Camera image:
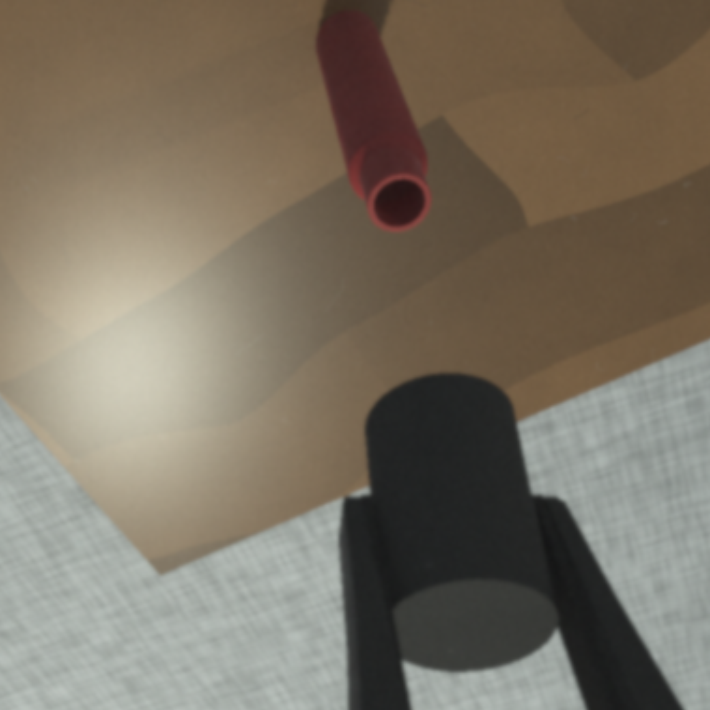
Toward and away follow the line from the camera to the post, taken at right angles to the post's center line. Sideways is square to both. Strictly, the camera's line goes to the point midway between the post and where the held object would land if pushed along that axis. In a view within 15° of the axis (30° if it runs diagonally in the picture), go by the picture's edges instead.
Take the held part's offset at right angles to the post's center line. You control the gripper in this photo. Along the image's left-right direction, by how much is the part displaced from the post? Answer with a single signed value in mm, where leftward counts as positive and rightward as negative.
+4.2 mm

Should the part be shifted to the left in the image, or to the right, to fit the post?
It should be shifted to the right.

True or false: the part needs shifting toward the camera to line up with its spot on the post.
False

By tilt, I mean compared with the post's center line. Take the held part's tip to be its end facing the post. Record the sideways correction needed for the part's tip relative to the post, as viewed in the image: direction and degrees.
Left, 5.8°

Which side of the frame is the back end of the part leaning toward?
Left

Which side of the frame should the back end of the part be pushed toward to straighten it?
Right

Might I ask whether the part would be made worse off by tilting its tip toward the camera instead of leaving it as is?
Yes

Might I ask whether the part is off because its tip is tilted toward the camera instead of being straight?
Yes
